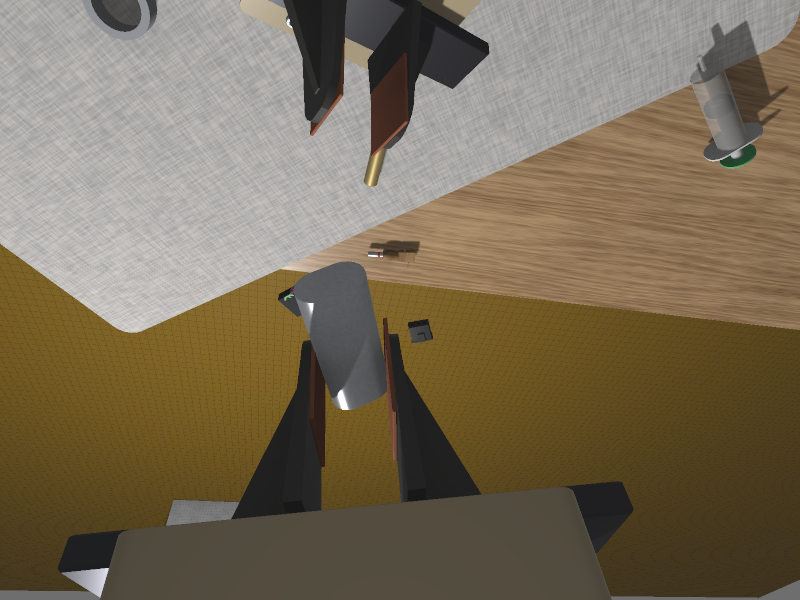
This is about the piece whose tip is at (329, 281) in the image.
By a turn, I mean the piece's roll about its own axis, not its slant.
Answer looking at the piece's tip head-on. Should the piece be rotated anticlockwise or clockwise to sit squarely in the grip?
clockwise
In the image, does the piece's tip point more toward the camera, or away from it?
toward
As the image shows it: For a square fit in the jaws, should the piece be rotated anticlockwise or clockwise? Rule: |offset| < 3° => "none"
clockwise
